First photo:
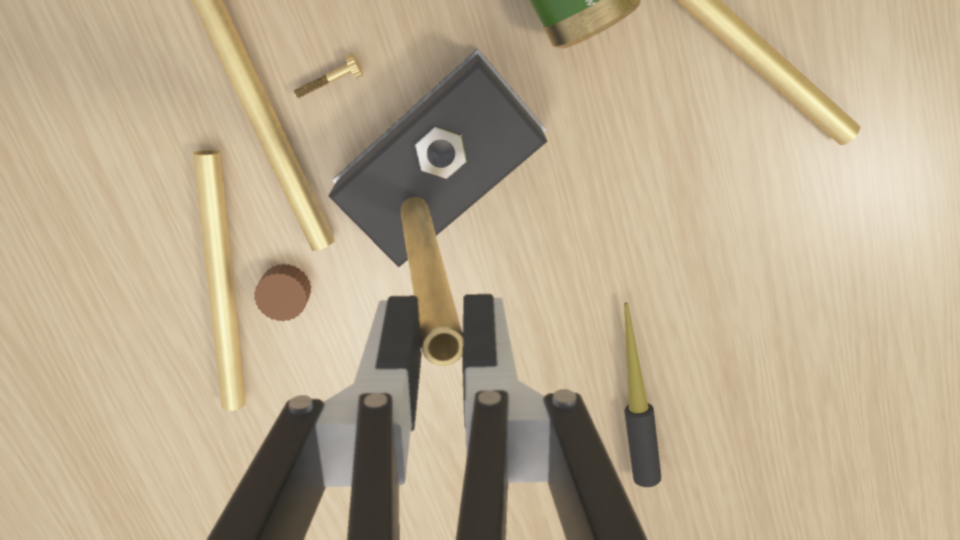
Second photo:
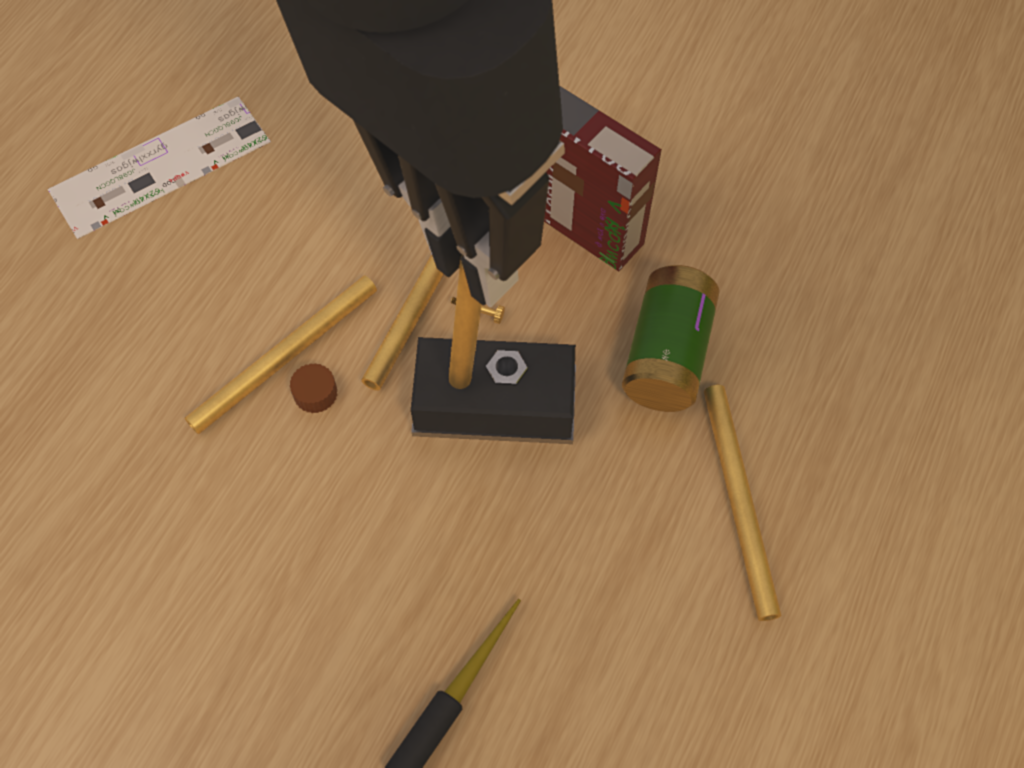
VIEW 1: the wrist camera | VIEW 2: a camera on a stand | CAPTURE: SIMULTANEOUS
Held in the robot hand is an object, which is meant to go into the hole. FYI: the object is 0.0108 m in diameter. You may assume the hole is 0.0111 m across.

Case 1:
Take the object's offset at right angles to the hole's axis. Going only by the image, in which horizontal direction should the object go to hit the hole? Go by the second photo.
Rightward

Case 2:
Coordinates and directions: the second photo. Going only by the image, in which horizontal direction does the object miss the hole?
Leftward

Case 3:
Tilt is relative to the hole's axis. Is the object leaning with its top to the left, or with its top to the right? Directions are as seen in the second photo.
Top to the right

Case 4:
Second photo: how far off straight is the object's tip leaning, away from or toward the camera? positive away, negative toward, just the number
+5°

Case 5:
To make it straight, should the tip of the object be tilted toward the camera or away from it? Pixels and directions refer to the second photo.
The tip should be tilted 5° toward the camera.

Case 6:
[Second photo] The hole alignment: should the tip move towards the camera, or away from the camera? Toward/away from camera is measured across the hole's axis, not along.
away

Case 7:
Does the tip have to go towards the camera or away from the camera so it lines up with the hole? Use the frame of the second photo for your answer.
away
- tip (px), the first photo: (414, 210)
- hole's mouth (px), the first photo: (440, 153)
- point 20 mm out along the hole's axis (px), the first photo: (439, 166)
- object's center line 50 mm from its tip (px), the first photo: (423, 253)
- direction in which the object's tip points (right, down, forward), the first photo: [-0.14, -0.35, 0.93]
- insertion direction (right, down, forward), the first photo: [-0.02, -0.36, 0.93]
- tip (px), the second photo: (459, 378)
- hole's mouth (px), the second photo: (506, 366)
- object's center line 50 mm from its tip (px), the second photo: (465, 335)
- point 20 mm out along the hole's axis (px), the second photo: (506, 346)
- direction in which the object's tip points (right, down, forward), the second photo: [-0.09, 0.38, 0.92]
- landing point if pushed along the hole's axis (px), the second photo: (460, 381)
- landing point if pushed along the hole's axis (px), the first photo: (414, 208)

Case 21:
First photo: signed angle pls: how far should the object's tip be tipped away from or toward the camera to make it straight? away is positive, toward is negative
-2°
